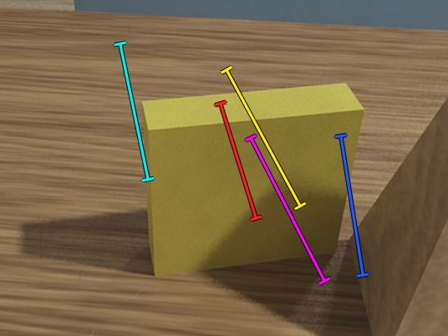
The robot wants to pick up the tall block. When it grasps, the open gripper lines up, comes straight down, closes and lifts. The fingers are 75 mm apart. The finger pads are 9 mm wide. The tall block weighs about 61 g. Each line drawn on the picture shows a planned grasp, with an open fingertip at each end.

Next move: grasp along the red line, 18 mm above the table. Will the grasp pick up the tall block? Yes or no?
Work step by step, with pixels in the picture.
Open fingertips: (220, 103) and (256, 218)
Way in: a finger hits the tall block at (277, 110).
Answer: No
